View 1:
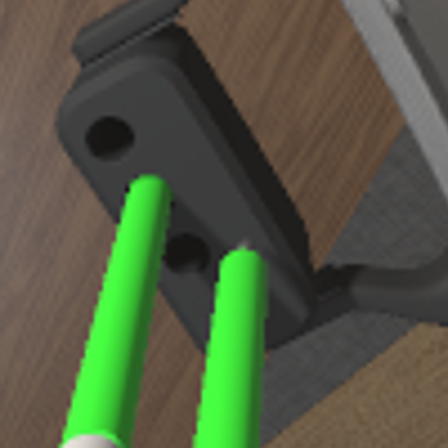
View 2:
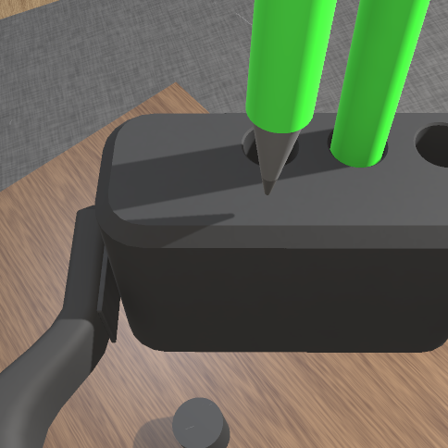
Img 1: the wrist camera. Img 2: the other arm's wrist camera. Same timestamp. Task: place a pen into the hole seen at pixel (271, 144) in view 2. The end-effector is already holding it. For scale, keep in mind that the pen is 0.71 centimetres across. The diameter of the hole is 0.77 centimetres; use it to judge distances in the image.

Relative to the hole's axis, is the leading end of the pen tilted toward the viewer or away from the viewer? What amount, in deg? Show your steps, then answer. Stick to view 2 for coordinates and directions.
If it were straight, the pen would be seen about 37° from end-on
It's seen about 39° from end-on
Its rear end leans 39 - 37 = 2° away from the viewer, so its leading end points toward the viewer
Answer: 2° toward

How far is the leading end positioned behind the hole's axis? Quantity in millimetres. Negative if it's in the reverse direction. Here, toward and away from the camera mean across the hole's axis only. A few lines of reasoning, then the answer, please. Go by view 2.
View 2: leading end at [267, 192], hole at [271, 144]
View 1: leading end at [246, 239], hole at [186, 255]
Let g be the gap along the axis, d the offset away from view 2's camera, and s the offset to the right in view 2
s ≈ 0.0 mm
In view 2 it looks -5.9 mm out along the axis: 0.66 g + 0.75 d = -5.9
In view 1 it looks 9.4 mm across the axis (right is positive): -0.86 d - 0.51 s = 9.4
Solving: g = 3.5 mm, d = -10.9 mm
Answer: -10.9

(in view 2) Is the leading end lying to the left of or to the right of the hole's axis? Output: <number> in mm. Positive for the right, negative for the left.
0.0
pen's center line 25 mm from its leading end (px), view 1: [241, 298]
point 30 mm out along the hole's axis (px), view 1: [177, 334]
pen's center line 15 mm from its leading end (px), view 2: [280, 103]
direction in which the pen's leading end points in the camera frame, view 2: [-0.03, 0.58, 0.81]
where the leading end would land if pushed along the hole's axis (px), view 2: [265, 208]
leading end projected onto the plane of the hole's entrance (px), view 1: [246, 231]
